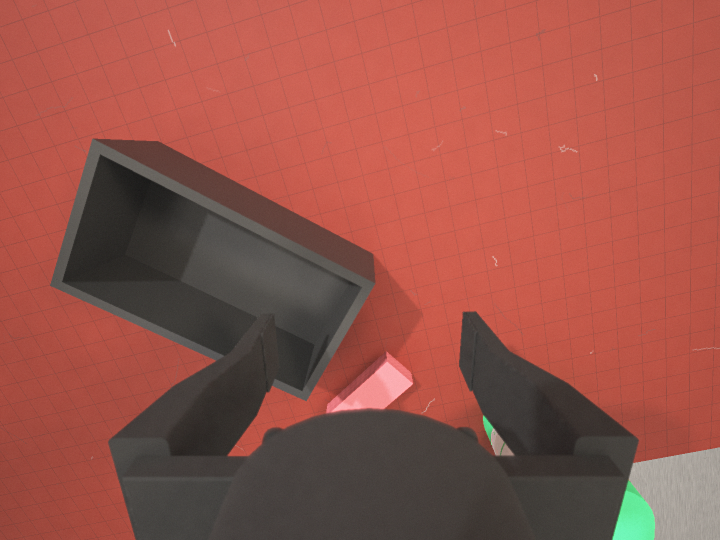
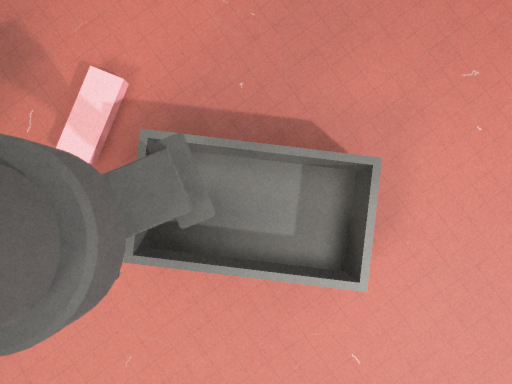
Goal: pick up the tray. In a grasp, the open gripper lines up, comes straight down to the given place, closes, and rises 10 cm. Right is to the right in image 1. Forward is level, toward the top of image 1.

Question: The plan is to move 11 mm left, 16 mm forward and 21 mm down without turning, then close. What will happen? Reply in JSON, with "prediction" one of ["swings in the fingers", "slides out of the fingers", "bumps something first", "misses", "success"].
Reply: {"prediction": "success"}

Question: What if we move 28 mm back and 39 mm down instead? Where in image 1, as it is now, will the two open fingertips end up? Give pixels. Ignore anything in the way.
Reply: [298, 352] and [436, 350]

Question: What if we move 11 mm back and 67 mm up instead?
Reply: [211, 534] and [530, 534]
